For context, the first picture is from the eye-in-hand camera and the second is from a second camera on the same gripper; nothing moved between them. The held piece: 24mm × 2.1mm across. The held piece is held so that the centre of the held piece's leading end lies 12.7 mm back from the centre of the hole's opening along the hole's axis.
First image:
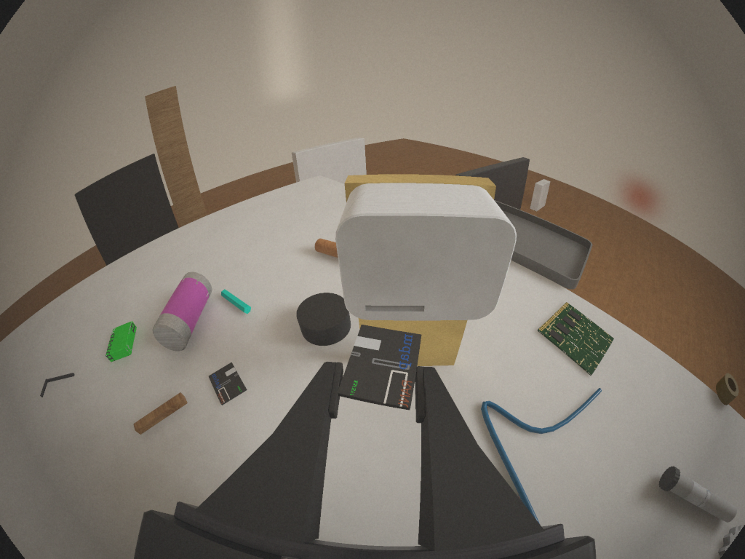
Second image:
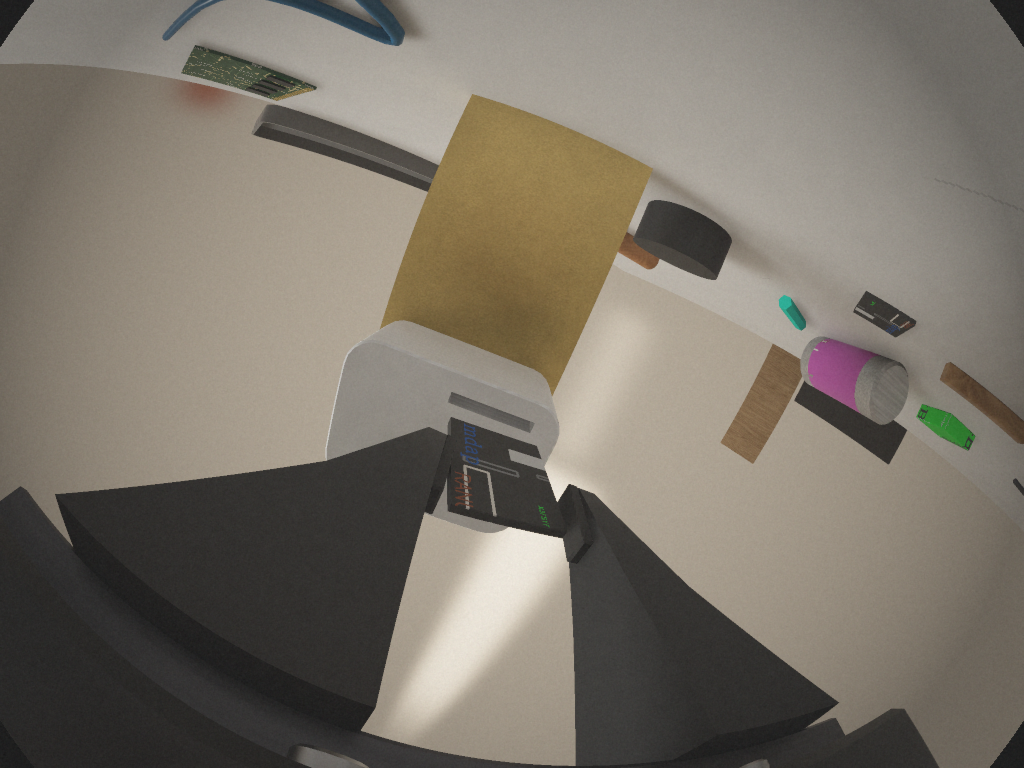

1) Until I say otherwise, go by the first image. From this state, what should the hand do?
Tilt the held piece's rear end 9 degrees to the right, pivoting on its leading end. Turn it 3 degrees anticlockwise, as seen from its rear end. Move the held piece 1 mm to the right. Then guide it straight in.
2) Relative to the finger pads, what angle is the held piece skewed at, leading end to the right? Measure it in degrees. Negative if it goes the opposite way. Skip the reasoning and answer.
9
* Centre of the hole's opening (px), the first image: (394, 308)
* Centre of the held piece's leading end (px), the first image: (391, 330)
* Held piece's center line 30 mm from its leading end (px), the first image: (374, 397)
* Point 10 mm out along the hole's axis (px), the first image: (394, 326)
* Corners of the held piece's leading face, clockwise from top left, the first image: (361, 324), (421, 334), (420, 337), (361, 327)
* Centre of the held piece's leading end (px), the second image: (493, 434)
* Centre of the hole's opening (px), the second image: (491, 412)
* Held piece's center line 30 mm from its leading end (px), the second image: (509, 516)
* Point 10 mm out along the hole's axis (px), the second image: (489, 428)
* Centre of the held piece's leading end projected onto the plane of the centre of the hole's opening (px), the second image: (495, 414)
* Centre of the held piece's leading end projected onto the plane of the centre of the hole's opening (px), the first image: (391, 308)
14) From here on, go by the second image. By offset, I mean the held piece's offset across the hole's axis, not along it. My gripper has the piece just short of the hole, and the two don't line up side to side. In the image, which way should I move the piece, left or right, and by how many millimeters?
Left, 1 mm
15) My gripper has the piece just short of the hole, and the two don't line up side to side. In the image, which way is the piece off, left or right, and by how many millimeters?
Right, 1 mm
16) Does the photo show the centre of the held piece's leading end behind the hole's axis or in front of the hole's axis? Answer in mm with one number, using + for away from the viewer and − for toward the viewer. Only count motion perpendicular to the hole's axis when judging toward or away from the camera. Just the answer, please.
0
